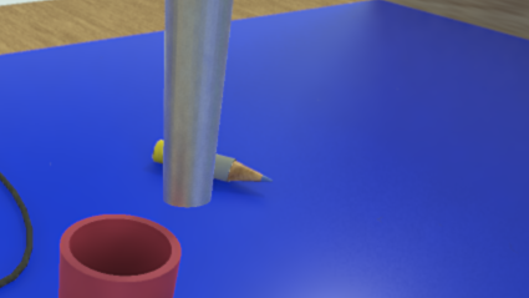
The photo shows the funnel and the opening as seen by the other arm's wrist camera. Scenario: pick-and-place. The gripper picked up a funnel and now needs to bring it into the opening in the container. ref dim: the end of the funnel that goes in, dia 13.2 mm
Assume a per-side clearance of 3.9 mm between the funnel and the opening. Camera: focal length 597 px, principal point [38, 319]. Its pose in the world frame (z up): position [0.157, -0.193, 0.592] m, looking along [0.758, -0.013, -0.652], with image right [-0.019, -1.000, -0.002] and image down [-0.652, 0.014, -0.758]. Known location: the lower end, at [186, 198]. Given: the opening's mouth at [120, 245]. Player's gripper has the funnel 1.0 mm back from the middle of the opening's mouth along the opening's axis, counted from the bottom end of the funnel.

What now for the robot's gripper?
Tilt the funnel's top 6° to the right and 7° nearer to the camera, pivoting on its lower end. Shift the funnel 12.6 mm to the left and 20.7 mm nearer to the camera. Then slide it straight in.

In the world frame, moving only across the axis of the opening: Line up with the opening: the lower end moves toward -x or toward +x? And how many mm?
17.1 mm -x

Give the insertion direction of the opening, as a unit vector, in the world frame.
[0.00, 0.00, -1.00]

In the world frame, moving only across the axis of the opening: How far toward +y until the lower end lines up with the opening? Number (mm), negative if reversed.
17.1

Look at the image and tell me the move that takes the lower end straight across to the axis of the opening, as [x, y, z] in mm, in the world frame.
[-17.1, 17.1, 0.0]

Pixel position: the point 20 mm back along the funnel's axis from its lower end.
[192, 106]

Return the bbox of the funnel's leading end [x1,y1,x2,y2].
[162, 190, 210, 207]

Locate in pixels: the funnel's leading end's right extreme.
[210, 198]

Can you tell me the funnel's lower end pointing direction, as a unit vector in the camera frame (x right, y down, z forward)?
[0.07, 0.84, 0.53]

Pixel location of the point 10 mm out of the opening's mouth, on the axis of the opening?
[124, 202]

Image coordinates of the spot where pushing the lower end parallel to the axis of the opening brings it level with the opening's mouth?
[185, 202]
